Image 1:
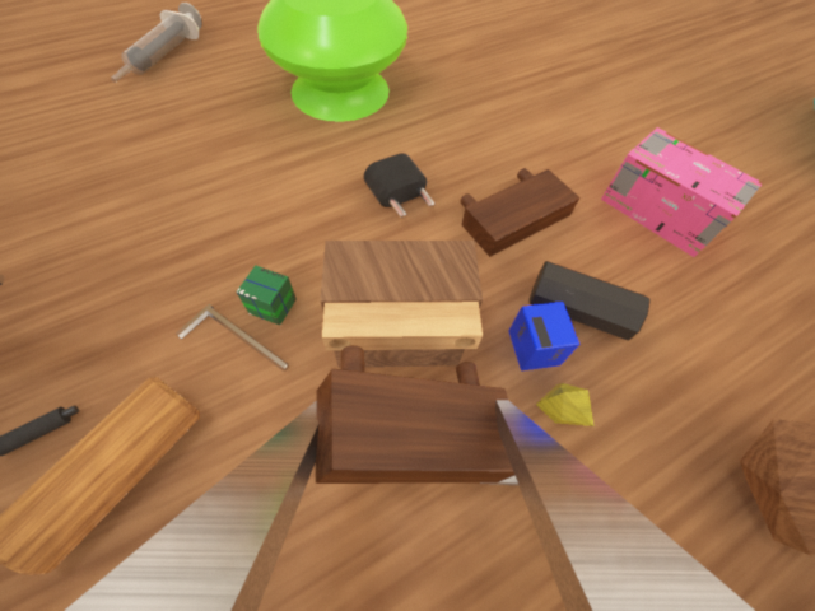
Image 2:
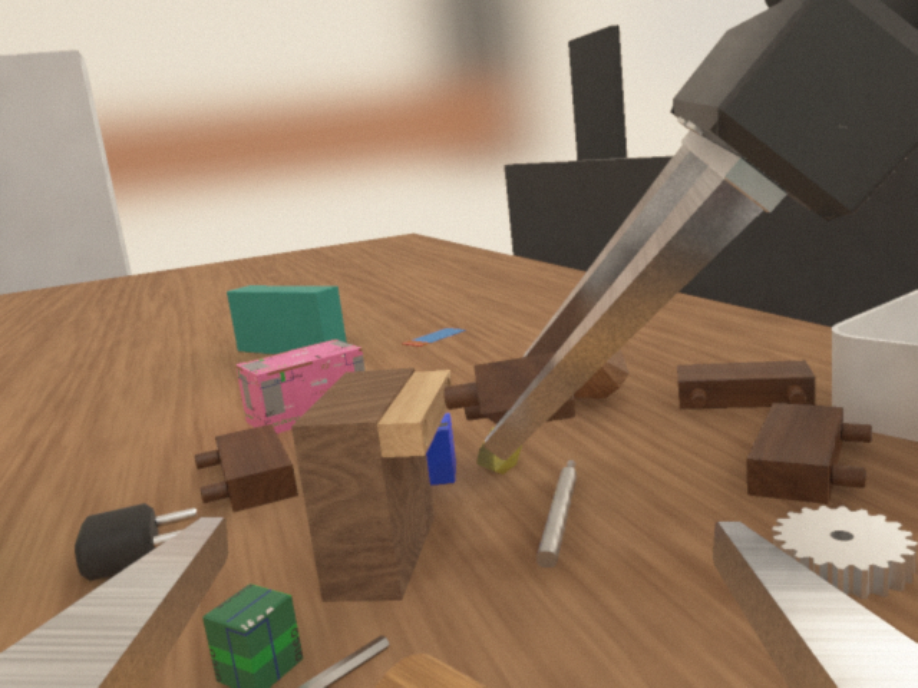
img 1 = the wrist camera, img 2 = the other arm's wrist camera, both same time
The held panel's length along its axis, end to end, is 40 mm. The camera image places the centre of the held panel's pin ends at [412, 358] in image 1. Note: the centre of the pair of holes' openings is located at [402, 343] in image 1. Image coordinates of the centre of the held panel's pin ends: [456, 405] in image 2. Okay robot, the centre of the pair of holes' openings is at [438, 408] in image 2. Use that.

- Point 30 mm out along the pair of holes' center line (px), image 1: [404, 427]
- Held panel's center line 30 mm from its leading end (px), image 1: [423, 443]
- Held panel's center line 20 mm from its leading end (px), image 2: [513, 396]
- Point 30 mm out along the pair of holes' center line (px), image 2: [525, 403]
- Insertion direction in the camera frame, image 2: [-0.98, 0.07, 0.18]
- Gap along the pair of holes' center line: 6 mm
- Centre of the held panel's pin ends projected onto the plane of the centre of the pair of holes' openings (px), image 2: [440, 406]
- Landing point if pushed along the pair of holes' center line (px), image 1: [411, 343]
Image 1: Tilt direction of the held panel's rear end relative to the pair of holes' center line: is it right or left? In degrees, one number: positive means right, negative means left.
4
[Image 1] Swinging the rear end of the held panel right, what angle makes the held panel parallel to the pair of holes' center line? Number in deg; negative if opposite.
-4
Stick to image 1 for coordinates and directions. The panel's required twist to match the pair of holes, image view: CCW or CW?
CCW
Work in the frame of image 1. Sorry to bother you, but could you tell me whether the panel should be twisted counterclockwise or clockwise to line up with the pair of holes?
Counterclockwise
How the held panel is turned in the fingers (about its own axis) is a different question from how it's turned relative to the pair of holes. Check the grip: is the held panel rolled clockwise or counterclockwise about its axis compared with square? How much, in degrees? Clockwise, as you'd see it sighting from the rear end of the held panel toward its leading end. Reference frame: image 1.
Clockwise, 27°
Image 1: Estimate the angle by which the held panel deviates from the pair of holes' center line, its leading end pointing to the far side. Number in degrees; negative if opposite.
4
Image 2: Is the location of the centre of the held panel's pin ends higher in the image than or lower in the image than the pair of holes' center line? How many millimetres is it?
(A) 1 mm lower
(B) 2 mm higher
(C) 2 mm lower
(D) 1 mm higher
D
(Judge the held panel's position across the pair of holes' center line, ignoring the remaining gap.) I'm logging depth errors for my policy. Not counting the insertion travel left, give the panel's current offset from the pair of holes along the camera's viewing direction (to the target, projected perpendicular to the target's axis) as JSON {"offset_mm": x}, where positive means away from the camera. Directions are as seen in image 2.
{"offset_mm": 3}
